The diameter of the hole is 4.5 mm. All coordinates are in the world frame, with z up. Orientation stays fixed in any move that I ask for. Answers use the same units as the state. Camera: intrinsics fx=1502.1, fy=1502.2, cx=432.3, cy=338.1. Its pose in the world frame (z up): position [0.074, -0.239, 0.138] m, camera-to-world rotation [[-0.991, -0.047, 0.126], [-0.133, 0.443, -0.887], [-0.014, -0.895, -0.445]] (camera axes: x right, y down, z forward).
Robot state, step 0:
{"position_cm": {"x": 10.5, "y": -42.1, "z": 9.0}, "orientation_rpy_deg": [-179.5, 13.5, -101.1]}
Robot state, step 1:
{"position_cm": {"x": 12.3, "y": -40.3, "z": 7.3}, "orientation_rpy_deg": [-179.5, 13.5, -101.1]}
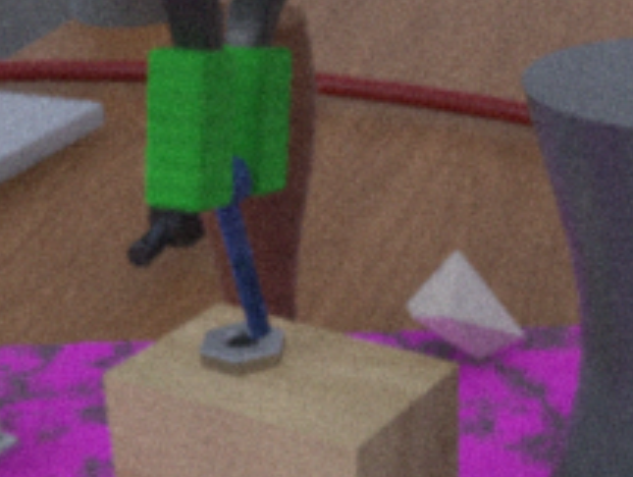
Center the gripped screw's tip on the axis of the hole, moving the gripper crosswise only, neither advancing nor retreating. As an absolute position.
{"x": 12.6, "y": -40.4, "z": 7.3}
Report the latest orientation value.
[-179.5, 13.5, -101.1]
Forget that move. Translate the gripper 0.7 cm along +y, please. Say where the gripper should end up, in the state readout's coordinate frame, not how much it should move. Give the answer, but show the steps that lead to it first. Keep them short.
Now at {"x": 12.3, "y": -40.3, "z": 7.3}
Move by {"x": 0.0, "y": 0.7, "z": 0.0}
x: 12.3 + 0.0 = 12.3
y: -40.3 + 0.7 = -39.6
z: 7.3 + 0.0 = 7.3
So: {"x": 12.3, "y": -39.6, "z": 7.3}
